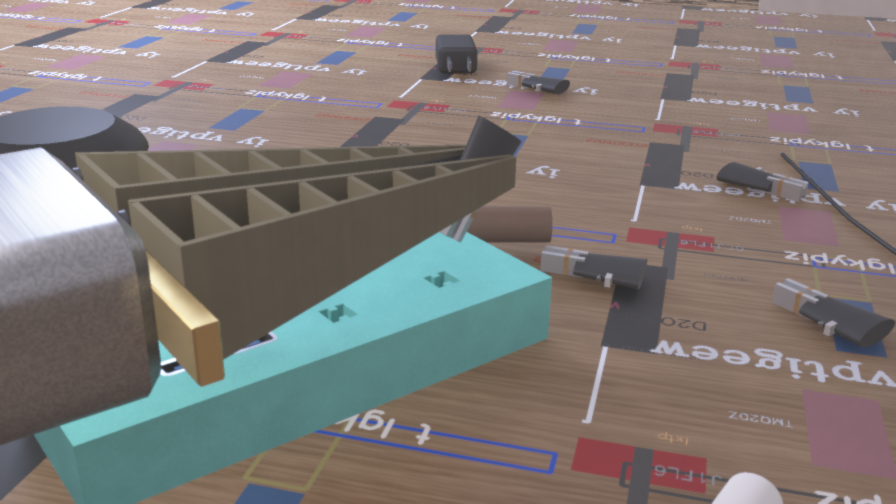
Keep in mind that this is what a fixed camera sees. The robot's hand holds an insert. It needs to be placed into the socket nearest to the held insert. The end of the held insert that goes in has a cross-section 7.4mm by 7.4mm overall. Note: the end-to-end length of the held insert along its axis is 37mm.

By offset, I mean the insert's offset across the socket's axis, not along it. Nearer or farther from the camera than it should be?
farther
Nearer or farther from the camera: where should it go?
nearer
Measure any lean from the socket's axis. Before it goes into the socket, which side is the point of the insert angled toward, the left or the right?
It's angled toward the left.
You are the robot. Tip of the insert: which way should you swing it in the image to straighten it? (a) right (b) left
a
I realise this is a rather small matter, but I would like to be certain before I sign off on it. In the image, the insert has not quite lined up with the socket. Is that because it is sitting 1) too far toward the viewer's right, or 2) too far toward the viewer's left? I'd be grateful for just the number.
1
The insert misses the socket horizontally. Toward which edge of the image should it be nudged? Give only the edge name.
left
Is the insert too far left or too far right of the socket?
right
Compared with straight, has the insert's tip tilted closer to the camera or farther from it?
Closer to the camera.
